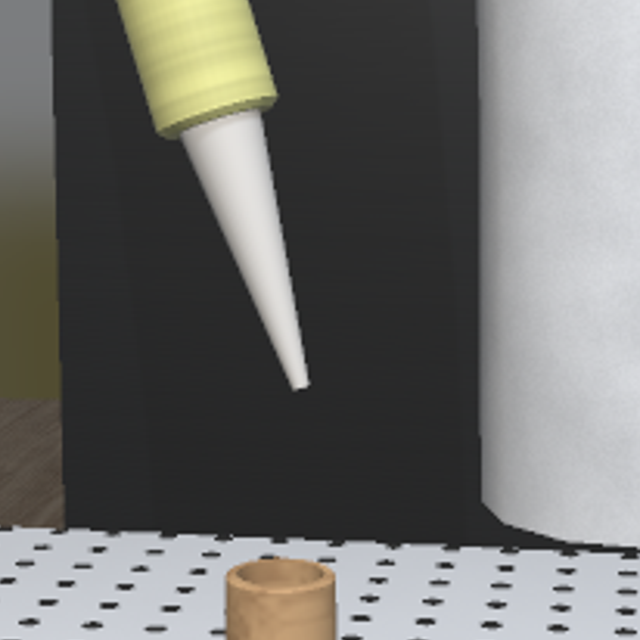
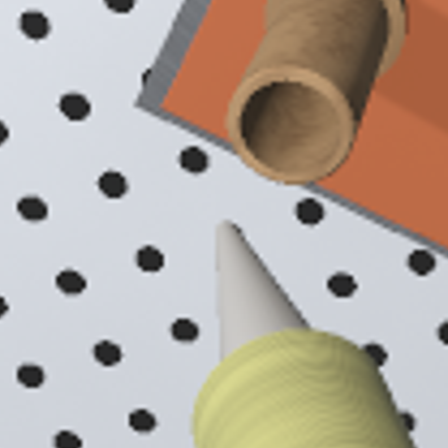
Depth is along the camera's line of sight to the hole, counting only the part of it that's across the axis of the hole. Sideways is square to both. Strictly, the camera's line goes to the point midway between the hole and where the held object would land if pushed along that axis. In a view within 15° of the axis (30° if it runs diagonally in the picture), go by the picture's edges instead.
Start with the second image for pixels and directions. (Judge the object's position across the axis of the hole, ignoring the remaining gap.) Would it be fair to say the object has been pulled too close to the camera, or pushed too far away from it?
pushed

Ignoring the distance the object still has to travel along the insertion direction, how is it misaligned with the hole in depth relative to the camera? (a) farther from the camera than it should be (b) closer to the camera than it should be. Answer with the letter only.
a

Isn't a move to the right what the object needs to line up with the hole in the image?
Yes

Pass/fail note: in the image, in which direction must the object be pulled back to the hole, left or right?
Right

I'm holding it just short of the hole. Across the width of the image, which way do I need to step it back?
To the right.

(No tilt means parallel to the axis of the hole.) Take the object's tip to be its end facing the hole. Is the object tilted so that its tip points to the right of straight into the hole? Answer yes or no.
no

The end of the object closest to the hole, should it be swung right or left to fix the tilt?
It should be swung right.
